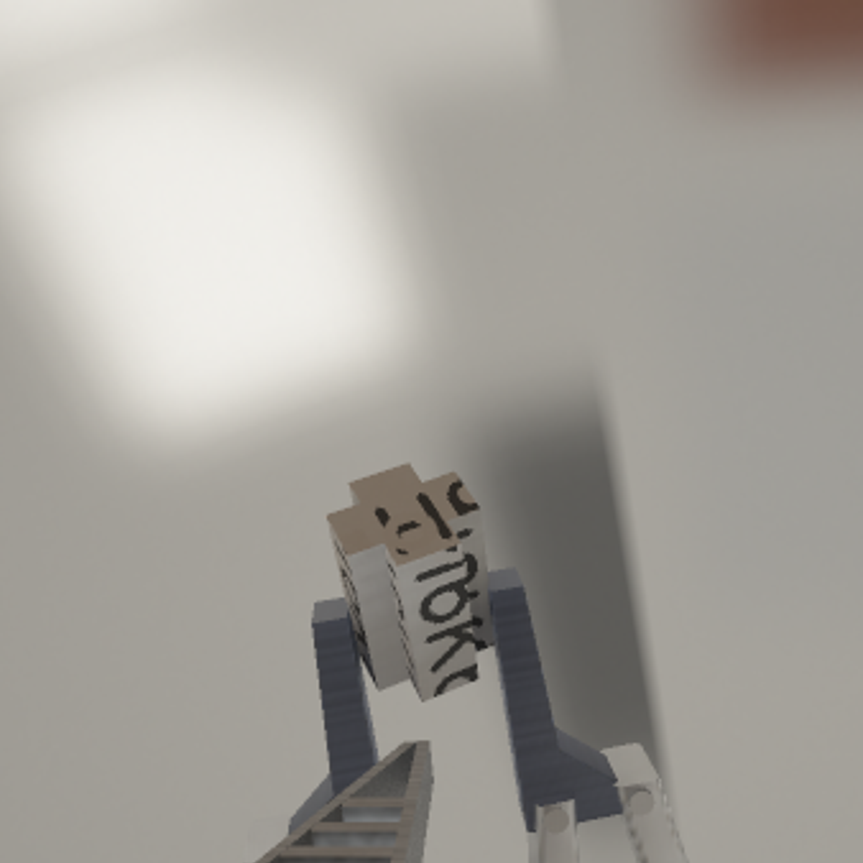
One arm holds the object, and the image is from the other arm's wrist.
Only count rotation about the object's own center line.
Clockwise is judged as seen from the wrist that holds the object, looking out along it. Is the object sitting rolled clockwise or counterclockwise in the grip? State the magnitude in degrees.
15 degrees clockwise
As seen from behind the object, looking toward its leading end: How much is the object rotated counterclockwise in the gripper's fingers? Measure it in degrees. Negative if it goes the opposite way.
-15
